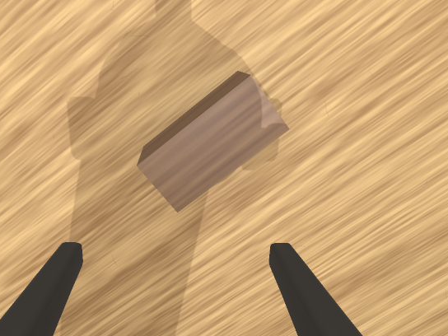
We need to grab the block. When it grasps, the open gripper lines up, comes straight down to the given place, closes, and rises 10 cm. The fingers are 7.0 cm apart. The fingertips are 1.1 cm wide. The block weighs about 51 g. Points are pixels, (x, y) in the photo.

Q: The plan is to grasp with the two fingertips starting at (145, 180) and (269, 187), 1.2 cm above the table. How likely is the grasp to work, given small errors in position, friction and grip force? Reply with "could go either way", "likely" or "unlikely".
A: unlikely
